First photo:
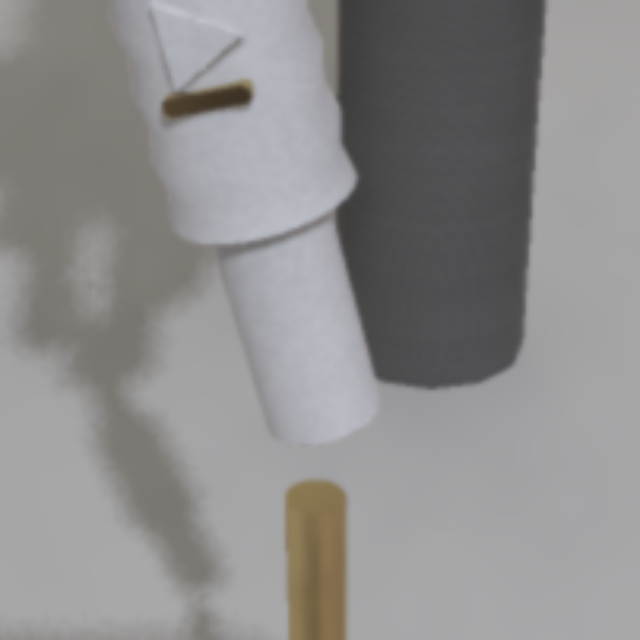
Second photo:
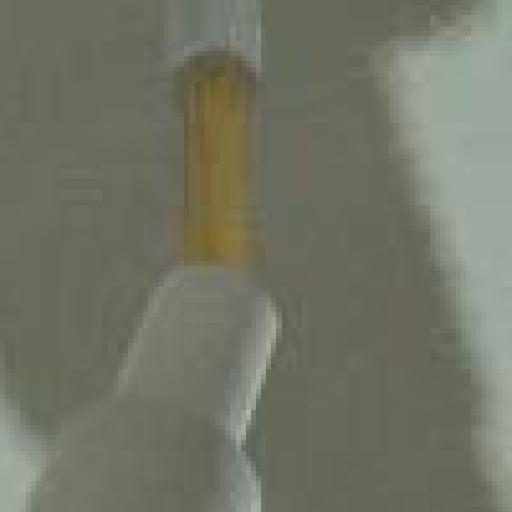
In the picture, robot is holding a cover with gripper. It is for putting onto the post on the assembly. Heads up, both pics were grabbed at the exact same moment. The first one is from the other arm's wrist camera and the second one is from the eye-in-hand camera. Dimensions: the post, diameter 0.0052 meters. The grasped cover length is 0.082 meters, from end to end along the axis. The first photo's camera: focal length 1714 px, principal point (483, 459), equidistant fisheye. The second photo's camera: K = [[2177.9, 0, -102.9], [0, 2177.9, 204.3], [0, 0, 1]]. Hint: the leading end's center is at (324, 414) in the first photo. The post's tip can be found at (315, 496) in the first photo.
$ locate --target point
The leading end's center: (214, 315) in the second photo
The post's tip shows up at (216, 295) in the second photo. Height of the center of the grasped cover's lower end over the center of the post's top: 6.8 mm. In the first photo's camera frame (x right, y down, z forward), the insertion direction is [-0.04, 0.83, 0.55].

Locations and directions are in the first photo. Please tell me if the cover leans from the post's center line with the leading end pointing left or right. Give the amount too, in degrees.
right, 13°

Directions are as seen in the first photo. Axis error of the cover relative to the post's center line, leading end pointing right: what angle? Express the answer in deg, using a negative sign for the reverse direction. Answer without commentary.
13

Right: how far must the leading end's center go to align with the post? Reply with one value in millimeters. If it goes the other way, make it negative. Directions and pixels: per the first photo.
-0.8

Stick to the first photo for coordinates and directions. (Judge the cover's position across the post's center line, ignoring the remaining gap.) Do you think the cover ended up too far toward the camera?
No
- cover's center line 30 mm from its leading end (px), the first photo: (229, 77)
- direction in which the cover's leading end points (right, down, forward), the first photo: [0.19, 0.81, 0.55]
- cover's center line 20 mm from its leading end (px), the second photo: (152, 485)
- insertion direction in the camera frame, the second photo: [0.12, -0.45, 0.88]
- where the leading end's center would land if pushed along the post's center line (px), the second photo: (214, 271)
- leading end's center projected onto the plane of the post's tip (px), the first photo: (325, 483)
